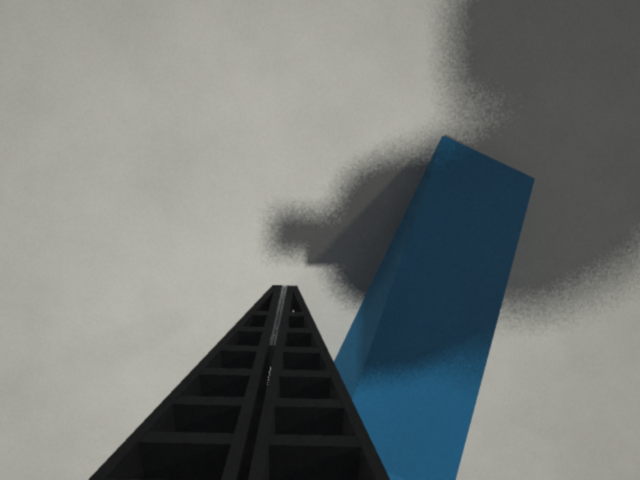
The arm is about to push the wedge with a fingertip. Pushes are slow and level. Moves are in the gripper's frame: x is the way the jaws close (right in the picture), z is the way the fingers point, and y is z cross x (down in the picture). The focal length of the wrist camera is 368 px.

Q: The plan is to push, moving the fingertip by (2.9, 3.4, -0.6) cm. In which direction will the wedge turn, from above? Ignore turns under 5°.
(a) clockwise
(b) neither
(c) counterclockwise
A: c
